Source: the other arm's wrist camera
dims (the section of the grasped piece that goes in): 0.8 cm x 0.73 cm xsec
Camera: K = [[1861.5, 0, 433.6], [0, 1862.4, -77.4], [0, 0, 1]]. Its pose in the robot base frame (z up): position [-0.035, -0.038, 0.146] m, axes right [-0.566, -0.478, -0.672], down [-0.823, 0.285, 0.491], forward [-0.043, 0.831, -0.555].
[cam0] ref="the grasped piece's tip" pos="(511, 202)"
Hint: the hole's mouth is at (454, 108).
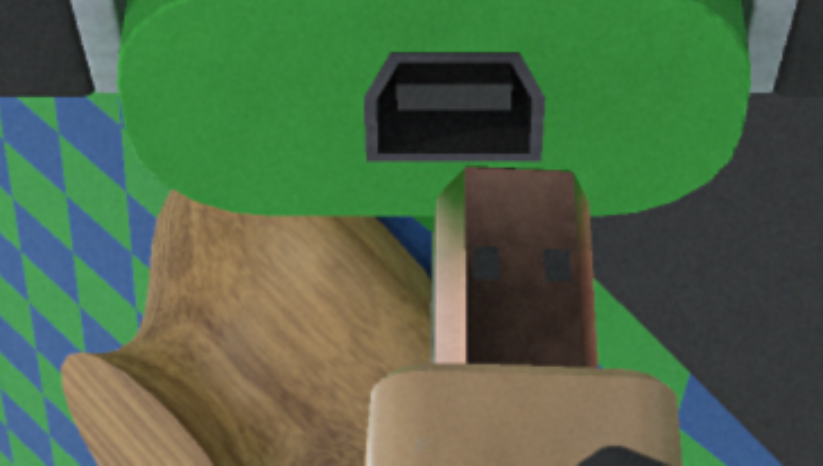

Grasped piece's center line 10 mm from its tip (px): (516, 377)
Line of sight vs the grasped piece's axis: 59°
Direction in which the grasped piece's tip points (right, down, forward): [0.00, -0.77, 0.63]
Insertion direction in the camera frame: [0.00, -0.70, 0.71]
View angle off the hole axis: 50°
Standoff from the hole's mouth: 7 mm
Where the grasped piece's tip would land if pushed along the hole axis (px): (508, 98)
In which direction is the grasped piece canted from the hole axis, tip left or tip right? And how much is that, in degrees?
0°
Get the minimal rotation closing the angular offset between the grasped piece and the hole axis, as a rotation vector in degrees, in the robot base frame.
[4, 3, 4]
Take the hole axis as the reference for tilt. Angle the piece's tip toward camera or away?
away
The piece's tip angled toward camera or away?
toward
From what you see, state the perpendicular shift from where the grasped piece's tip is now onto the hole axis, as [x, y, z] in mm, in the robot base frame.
[1.2, 2.1, 2.0]
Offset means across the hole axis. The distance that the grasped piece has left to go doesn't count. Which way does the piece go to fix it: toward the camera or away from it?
Away from the camera, 1 mm.
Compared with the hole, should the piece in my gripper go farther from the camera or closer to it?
It should go farther from the camera.
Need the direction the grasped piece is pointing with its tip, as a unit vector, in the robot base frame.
[0.61, 0.30, -0.73]
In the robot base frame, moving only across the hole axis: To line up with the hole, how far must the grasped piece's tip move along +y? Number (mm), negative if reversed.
2
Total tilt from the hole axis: 6°
